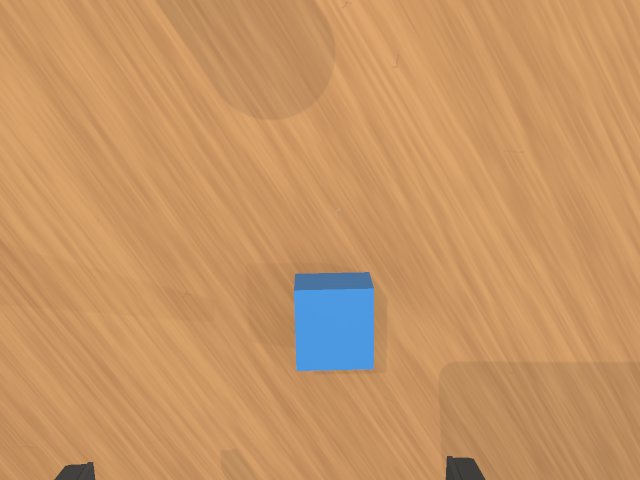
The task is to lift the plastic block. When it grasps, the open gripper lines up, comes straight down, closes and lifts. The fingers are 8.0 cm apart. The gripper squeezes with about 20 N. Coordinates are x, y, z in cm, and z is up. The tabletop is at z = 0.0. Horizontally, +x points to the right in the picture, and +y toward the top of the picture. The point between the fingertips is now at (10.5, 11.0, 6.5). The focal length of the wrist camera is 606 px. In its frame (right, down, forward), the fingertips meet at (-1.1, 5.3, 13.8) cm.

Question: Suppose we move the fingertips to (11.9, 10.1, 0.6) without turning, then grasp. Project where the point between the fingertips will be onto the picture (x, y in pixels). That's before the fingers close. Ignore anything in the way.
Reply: (324, 380)

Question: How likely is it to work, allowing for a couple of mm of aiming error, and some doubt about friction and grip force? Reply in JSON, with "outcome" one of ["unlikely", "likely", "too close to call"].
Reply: {"outcome": "unlikely"}
